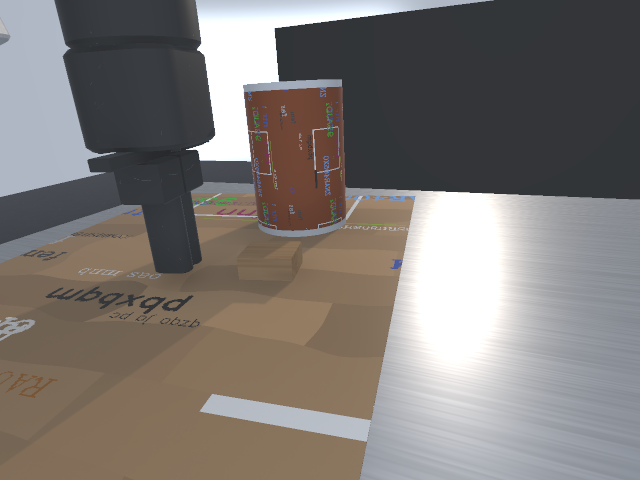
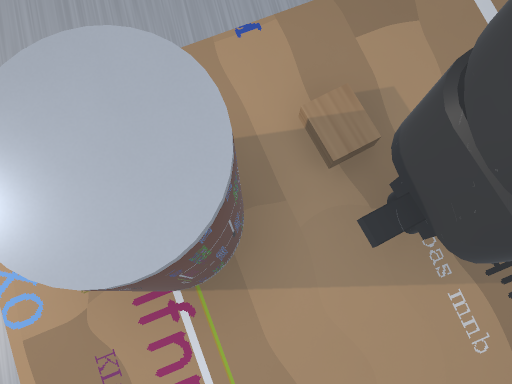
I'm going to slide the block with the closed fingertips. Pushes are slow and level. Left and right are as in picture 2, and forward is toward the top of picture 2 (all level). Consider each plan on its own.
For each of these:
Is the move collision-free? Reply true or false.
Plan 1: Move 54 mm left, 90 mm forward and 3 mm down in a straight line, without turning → false
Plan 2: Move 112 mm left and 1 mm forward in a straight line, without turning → false
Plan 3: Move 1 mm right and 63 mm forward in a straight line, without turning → true
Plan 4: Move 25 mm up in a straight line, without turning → true
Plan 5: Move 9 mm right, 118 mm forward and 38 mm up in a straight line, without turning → true
